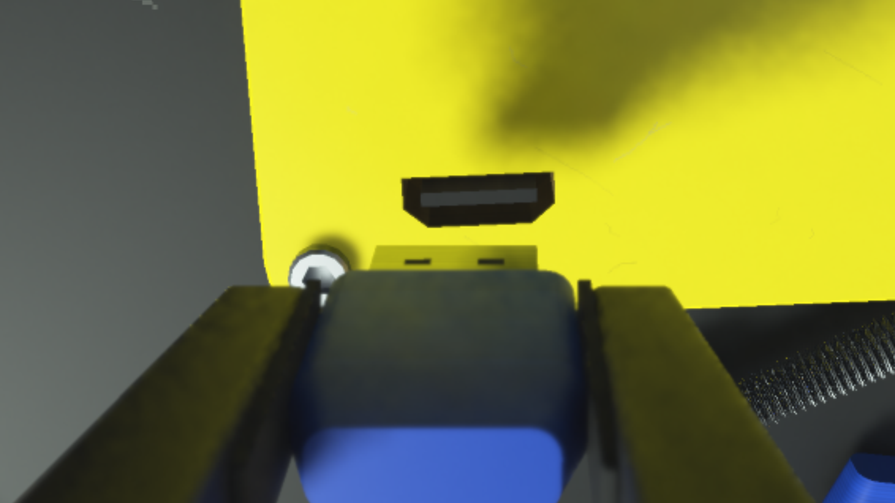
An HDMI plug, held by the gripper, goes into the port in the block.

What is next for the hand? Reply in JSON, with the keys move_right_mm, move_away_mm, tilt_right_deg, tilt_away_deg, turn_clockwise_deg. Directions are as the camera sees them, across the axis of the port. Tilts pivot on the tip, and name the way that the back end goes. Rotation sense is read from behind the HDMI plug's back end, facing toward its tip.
{"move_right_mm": 1.8, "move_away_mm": -2.6, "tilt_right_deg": 2, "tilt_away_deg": 0, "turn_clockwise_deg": -2}

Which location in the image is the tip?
[457, 268]

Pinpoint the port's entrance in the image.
[478, 200]

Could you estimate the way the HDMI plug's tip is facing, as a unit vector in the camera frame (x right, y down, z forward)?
[0.01, -0.23, 0.97]

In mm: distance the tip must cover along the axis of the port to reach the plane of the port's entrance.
11.0 mm

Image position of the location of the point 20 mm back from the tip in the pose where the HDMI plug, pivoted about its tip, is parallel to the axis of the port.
[452, 373]

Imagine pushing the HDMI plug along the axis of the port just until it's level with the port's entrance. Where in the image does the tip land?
[459, 225]

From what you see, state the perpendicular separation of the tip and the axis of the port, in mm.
3.1 mm
